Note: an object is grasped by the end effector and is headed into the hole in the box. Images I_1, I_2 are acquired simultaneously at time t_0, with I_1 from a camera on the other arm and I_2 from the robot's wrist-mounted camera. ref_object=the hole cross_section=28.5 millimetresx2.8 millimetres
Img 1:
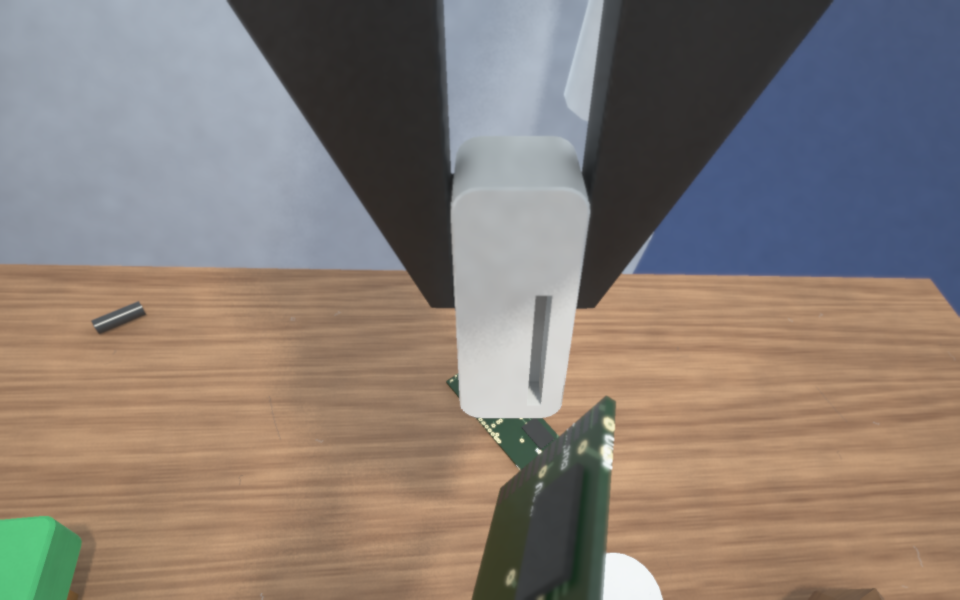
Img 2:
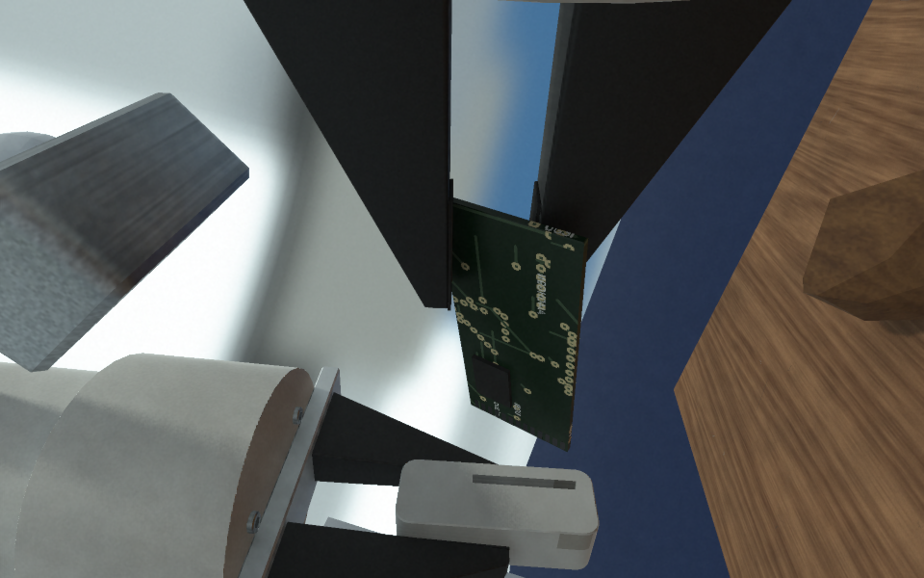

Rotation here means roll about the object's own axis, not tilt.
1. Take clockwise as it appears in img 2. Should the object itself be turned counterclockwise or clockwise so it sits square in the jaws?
counterclockwise
